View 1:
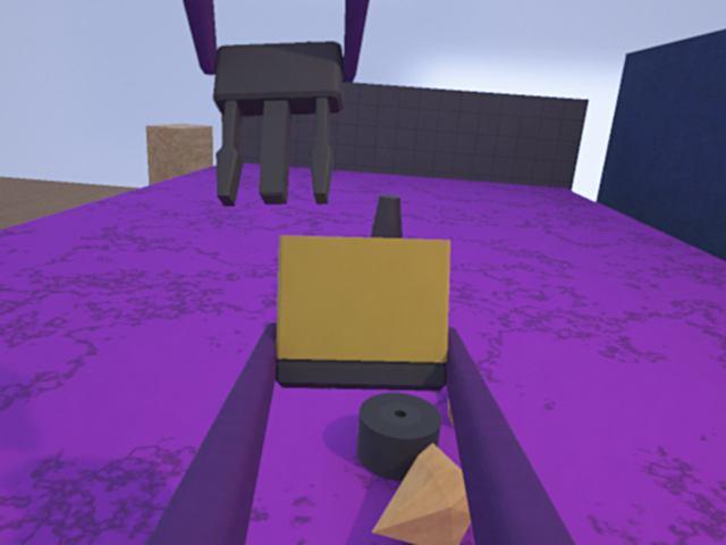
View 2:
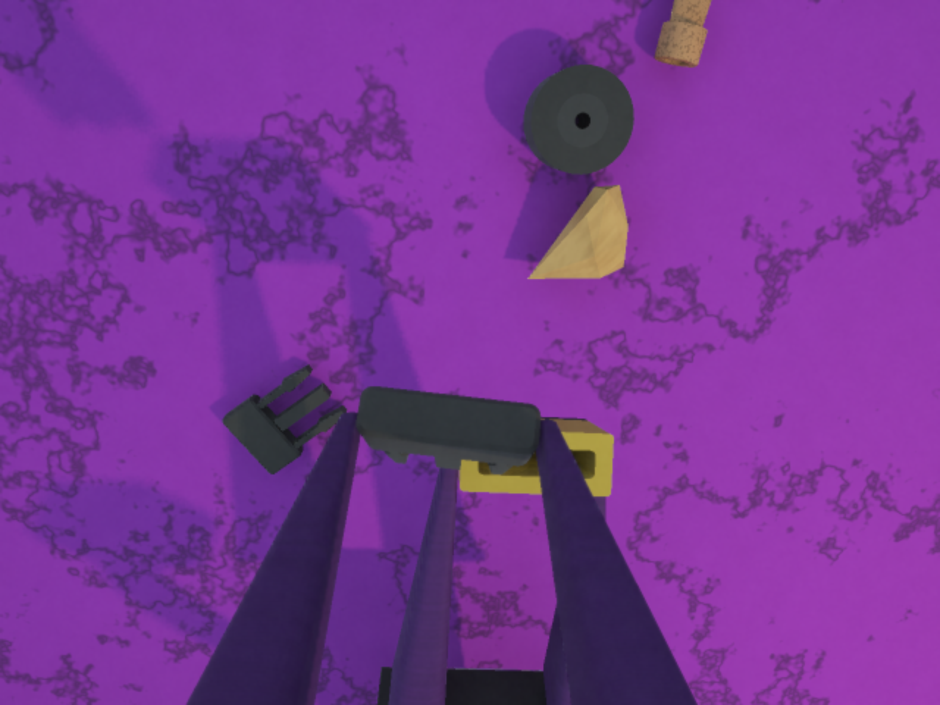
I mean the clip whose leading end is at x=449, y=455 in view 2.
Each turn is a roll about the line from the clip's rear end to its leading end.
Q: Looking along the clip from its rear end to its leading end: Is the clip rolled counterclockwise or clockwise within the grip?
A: clockwise
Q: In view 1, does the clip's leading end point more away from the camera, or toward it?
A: toward
